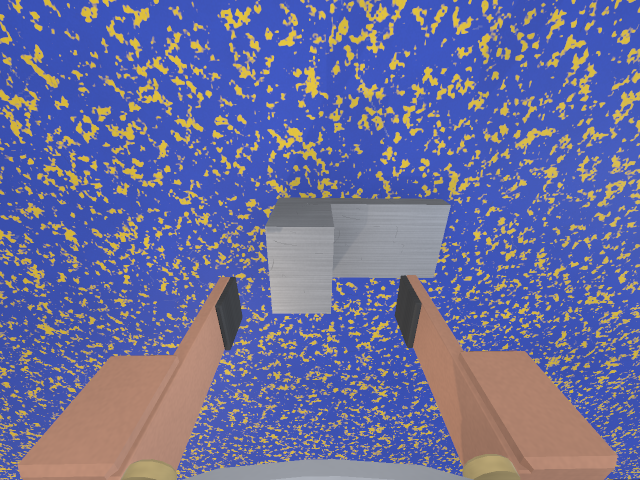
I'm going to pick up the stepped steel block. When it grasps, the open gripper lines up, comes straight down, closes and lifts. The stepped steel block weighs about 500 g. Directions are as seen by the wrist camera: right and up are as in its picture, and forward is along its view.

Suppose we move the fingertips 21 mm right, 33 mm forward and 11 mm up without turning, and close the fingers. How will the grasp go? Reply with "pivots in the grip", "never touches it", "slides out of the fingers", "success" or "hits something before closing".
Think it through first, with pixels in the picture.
Open fingertips: [308, 257] and [421, 256]
Their height above the table: 24 mm
Way in: a finger hits the stepped steel block at [304, 290].
Answer: hits something before closing

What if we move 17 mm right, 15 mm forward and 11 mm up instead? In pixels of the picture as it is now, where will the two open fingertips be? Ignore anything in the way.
[295, 261] and [429, 260]
